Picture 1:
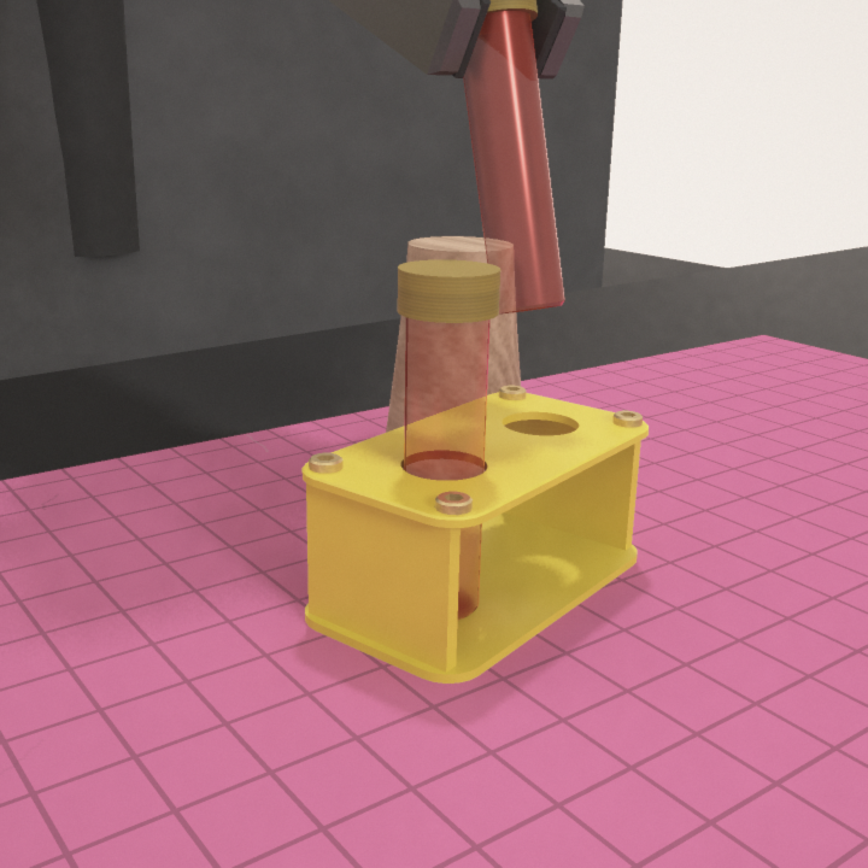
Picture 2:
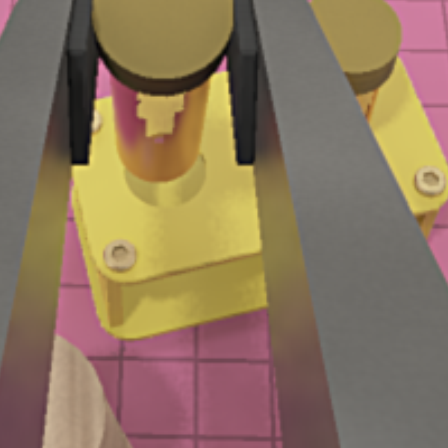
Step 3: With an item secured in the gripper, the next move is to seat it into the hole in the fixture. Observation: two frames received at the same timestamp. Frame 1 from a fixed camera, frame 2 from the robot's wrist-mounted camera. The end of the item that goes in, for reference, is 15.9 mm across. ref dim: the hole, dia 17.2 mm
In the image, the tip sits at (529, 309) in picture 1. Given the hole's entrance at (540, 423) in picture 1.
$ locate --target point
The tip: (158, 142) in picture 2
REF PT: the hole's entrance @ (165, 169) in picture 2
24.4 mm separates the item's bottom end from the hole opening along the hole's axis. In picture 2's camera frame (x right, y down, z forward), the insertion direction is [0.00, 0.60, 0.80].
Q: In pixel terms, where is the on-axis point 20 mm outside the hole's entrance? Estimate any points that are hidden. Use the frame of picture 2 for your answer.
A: (165, 121)
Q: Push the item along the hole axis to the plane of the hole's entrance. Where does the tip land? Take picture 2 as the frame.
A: (158, 200)
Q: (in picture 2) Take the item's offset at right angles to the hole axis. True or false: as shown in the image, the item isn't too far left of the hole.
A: False
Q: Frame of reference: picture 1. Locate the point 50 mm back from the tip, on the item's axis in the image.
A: (500, 78)
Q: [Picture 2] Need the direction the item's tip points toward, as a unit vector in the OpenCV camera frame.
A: [-0.01, 0.38, 0.92]
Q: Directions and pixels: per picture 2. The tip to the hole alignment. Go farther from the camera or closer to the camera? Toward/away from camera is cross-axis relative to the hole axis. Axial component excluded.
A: Farther
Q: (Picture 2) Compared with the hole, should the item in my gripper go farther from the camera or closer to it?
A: It should go farther from the camera.
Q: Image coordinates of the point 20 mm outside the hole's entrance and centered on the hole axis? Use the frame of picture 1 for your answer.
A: (545, 335)
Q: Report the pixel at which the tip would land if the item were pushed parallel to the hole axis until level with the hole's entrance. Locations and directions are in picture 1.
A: (524, 414)
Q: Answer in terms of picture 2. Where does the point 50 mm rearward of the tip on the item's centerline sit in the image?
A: (161, 57)
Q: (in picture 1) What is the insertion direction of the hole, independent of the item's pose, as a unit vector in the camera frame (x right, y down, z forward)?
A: [-0.02, 0.95, 0.32]
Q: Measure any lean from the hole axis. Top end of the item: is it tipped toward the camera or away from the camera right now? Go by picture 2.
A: toward
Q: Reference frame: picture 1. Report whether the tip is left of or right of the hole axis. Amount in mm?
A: Left, 3.8 mm
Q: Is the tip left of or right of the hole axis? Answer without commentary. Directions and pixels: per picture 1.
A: Left
